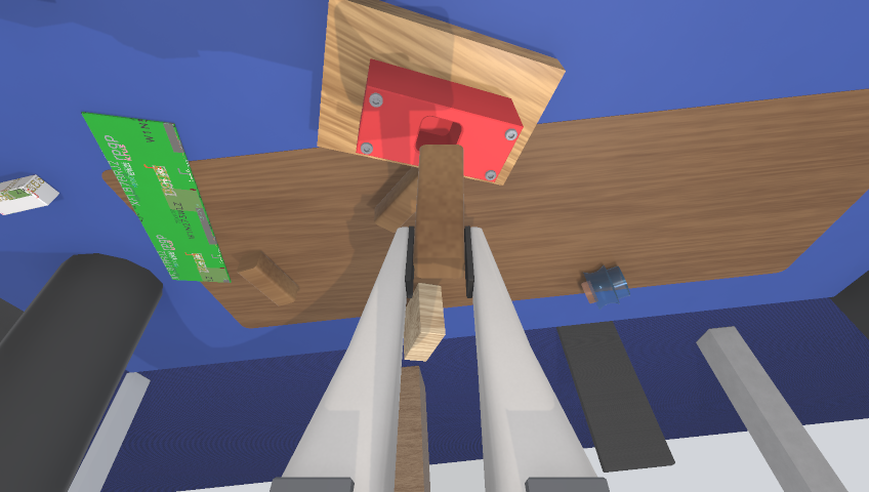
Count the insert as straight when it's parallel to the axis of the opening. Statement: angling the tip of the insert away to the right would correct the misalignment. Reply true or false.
false
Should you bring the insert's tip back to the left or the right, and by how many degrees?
The left, 7°
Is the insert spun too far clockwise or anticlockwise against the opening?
anticlockwise
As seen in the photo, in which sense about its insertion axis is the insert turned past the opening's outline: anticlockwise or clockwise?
anticlockwise
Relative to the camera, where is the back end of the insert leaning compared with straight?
Away from the camera
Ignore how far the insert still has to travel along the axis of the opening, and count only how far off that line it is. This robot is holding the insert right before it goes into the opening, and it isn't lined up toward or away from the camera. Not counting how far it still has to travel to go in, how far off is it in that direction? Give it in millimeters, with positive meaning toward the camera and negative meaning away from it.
+7.1 mm
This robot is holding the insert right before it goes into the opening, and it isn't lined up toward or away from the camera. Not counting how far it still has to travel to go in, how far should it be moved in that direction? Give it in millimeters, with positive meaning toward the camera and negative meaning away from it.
-7.1 mm
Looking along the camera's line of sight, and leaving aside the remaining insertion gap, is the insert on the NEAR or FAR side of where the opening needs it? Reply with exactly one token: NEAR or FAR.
NEAR
